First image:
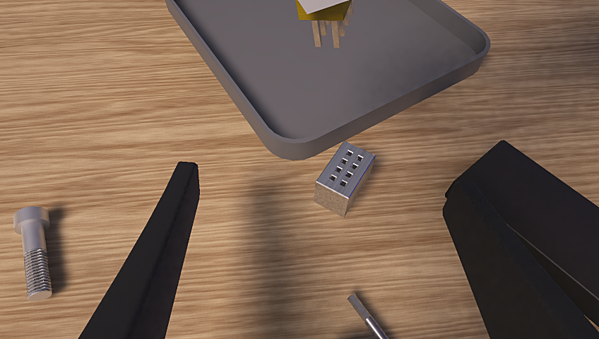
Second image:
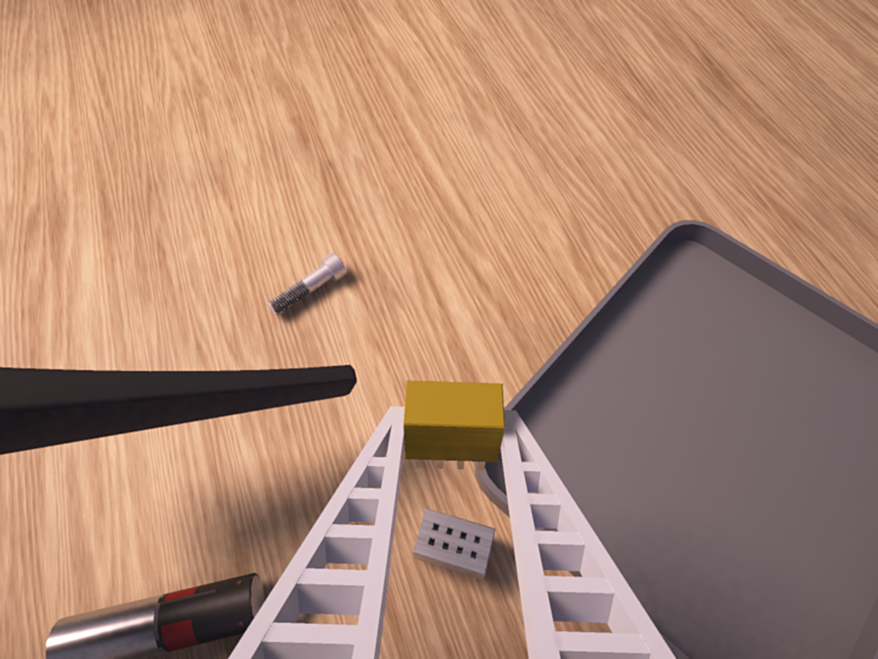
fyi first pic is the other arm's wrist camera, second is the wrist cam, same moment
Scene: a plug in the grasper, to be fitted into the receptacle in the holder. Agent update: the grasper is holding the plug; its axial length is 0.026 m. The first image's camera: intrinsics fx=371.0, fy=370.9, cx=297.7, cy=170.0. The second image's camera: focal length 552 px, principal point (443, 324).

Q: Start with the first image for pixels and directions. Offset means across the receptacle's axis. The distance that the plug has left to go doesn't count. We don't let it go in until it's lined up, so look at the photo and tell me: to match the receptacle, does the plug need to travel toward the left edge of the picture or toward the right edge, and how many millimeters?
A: Toward the right edge, 11 mm
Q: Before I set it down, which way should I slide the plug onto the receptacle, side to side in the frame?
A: Right
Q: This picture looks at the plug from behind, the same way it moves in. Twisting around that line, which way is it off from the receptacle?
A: Counterclockwise.
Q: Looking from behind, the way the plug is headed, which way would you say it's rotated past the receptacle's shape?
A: Counterclockwise.
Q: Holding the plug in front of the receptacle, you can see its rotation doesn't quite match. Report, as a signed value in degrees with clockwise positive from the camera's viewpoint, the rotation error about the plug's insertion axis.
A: -14 degrees
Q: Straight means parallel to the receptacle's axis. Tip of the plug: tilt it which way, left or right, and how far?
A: 11° to the left
